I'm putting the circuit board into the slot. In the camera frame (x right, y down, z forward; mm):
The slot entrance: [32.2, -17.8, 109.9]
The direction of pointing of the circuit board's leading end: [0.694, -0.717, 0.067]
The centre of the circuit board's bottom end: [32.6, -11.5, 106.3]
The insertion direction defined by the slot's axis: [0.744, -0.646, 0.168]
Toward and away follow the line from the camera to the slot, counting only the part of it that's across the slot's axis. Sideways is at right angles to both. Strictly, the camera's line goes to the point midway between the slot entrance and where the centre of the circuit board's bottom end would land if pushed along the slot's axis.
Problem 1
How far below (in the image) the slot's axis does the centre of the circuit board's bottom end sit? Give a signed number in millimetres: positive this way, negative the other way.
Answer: 5.3

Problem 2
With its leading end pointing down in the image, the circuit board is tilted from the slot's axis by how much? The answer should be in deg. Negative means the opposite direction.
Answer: -4

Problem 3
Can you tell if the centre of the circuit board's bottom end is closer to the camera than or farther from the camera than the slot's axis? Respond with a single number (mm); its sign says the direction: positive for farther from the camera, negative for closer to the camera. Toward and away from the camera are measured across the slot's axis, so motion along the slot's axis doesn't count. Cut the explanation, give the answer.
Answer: -2.4

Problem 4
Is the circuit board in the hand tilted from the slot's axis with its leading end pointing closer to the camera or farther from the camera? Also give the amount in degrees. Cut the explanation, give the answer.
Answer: 6 deg closer
